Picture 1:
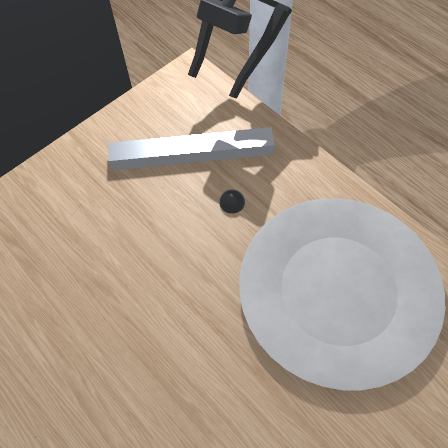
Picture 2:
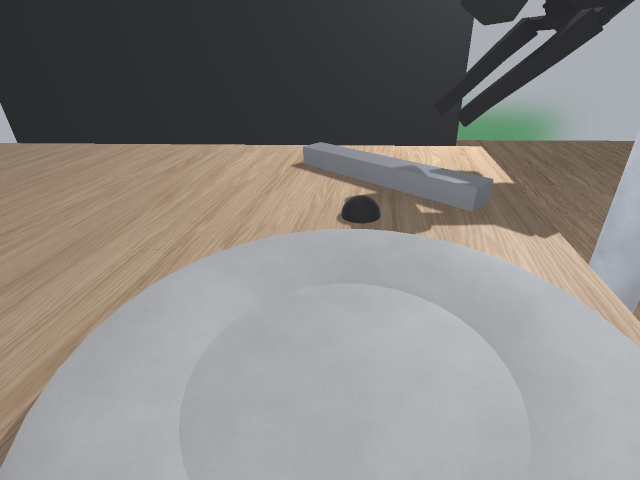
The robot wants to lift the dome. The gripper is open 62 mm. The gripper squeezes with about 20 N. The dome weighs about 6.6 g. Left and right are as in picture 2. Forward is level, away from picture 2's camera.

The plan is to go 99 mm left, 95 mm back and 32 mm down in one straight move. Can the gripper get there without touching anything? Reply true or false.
true
